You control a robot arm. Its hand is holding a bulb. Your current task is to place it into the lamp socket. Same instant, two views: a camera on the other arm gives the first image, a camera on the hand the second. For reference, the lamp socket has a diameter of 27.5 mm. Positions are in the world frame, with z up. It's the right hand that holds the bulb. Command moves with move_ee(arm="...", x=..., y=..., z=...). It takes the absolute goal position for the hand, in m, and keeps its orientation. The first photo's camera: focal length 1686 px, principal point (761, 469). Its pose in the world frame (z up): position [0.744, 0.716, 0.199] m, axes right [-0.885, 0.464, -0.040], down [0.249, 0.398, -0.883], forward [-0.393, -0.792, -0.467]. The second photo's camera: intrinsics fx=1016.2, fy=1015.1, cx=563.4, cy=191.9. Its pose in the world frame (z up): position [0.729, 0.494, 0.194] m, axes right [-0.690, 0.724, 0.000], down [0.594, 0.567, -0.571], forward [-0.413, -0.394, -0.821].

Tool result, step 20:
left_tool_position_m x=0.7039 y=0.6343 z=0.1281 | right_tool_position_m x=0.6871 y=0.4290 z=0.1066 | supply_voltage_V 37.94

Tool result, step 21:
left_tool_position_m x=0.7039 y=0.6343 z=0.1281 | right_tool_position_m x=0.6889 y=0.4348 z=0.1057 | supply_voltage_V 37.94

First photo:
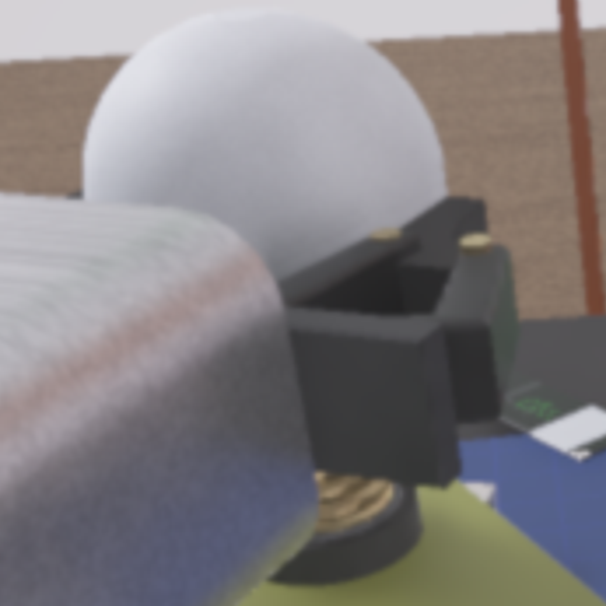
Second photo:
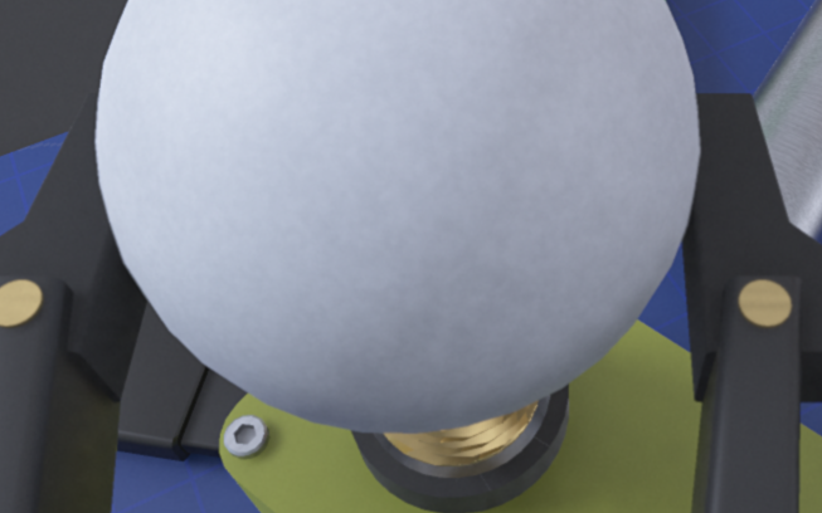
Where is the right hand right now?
x=0.6889 y=0.4348 z=0.1057

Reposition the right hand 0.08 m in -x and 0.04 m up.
move_ee(arm="right", x=0.6089, y=0.4348, z=0.1457)

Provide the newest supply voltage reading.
37.94 V

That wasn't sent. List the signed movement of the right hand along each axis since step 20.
x=0.0018 y=0.0058 z=-0.0009
